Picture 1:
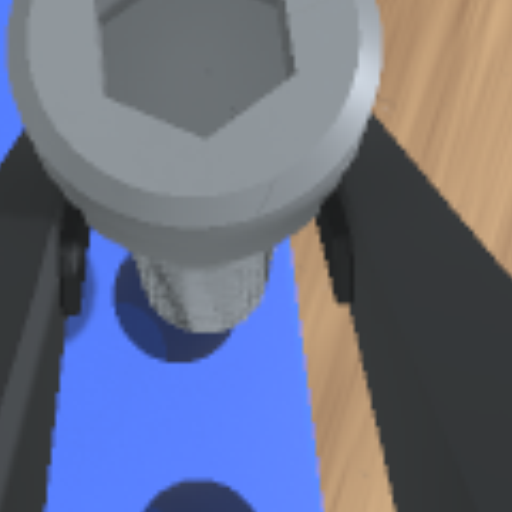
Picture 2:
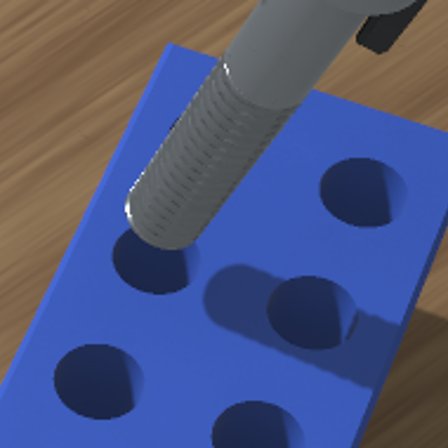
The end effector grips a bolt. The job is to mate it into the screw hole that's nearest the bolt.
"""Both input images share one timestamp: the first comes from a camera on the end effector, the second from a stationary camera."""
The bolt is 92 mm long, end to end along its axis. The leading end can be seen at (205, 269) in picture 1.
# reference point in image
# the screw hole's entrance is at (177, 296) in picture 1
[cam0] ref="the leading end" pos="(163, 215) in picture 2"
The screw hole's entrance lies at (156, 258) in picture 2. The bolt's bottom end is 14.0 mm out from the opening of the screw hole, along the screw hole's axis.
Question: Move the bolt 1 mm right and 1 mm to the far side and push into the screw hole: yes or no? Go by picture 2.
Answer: No. Tilt the bolt's back end 12° left, pivoting on its leading end. Then make that move, and push it straight in.
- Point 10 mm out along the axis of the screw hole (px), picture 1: (191, 282)
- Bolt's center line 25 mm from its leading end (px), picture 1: (203, 230)
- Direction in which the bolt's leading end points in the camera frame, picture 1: [0.06, 0.39, 0.92]
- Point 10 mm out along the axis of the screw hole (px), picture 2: (165, 226)
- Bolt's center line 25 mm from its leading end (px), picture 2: (217, 139)
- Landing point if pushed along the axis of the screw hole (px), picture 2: (150, 259)
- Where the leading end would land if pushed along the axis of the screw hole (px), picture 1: (183, 290)
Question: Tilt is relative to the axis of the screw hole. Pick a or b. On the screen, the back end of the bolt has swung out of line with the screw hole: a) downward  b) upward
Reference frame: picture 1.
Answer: a
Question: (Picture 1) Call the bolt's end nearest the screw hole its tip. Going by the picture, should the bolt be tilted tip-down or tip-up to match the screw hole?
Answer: tip-down
